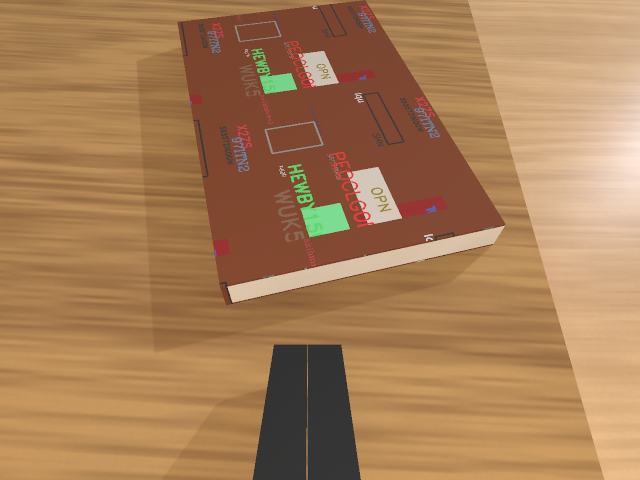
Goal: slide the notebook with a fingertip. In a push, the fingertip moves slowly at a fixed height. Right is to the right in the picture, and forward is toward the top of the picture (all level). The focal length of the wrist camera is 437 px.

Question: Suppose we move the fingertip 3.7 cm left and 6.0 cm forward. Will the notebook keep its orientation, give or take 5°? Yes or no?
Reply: No
